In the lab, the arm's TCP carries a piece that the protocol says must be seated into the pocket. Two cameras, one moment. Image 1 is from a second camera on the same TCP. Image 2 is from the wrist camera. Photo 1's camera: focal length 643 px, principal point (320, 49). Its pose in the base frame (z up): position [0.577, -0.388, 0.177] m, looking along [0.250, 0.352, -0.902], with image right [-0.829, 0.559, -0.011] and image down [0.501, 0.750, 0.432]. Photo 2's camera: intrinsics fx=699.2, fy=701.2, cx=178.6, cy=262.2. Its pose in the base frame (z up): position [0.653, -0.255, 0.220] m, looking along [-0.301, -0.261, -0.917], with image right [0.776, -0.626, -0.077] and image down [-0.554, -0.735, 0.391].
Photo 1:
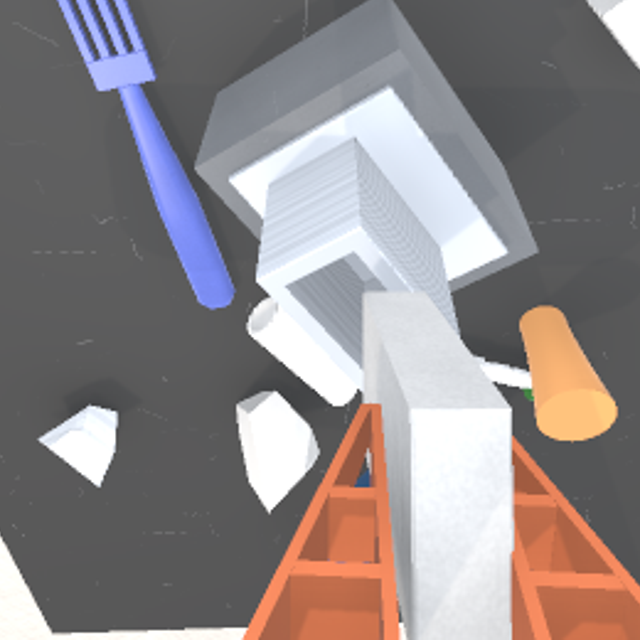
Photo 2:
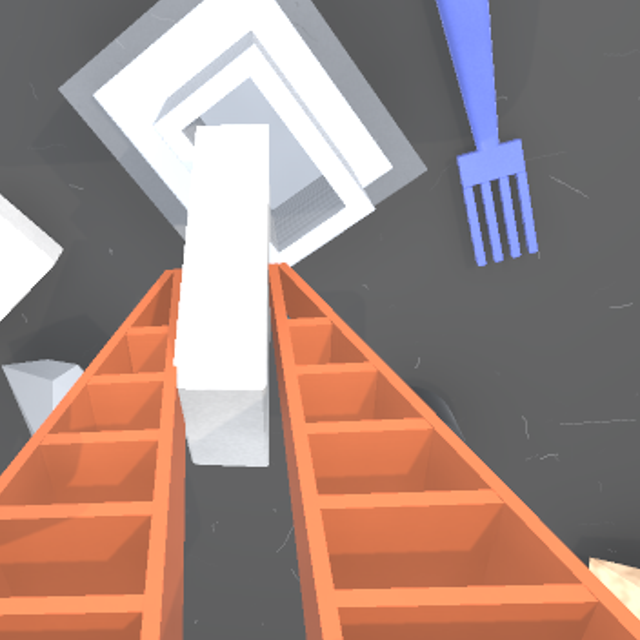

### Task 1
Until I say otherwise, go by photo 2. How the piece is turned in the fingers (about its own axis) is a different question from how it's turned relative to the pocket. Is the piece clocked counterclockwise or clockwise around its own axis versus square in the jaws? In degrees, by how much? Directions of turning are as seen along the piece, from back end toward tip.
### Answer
Counterclockwise, 1°
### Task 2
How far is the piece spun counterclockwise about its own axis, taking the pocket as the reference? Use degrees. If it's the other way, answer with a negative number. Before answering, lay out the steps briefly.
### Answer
Across its tip, its midline runs from (206, 180) to (266, 179)
Matched to the pocket, that would run from (213, 191) to (261, 167)
So it's rolled about 35° clockwise
Answer: -35
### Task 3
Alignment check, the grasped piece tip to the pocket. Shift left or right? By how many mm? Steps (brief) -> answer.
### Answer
Tip at (236, 179), pocket at (265, 169)
Gap along the axis ≈ 10.8 mm
Pushed straight in, it lands at (236, 165)
Its miss has a component of 28.3 px left
Scale that way ≈ 4.79 px/mm
Offset = 28.3 / 4.79 = 5.9 mm
Answer: Right, 5.9 mm
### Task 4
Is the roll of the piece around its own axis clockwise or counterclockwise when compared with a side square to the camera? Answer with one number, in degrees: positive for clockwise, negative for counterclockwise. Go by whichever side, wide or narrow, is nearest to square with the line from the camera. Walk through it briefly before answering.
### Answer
Across its tip, its midline runs from (206, 180) to (266, 179)
Square to the camera, that would run from (206, 178) to (266, 181)
So it's rolled about 5° counterclockwise
Answer: -5
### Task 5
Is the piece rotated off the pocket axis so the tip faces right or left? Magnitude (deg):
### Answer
Right, 4°
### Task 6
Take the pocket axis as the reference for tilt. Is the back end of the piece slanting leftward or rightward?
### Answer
It slants leftward.
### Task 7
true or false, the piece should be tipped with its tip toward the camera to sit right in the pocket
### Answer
false
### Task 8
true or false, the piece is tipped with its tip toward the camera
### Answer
true
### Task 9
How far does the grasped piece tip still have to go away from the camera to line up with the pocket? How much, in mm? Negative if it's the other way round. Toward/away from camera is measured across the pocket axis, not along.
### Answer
+1.3
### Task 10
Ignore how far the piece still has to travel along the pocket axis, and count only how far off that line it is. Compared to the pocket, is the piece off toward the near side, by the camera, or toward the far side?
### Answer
Toward the near side, 1.3 mm.
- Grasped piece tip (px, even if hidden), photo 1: (394, 366)
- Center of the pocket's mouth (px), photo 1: (362, 318)
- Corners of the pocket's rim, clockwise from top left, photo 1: (284, 286), (354, 250), (437, 349), (370, 378)
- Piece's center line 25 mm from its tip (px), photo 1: (419, 427)
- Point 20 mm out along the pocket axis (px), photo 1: (367, 403)
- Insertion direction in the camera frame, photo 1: [0.01, -0.43, 0.90]
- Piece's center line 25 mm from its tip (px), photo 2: (231, 285)
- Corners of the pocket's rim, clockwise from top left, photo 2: (181, 130), (249, 76), (346, 206), (278, 253)
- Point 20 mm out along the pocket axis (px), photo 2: (269, 198)
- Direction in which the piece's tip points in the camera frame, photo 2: [0.08, -0.81, 0.59]
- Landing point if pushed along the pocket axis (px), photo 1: (389, 322)
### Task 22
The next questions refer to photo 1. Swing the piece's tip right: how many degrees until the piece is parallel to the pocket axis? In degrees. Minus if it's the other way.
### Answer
+6
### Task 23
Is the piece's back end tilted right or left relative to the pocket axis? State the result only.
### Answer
Right
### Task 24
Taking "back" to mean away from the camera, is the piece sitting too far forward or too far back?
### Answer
too far back
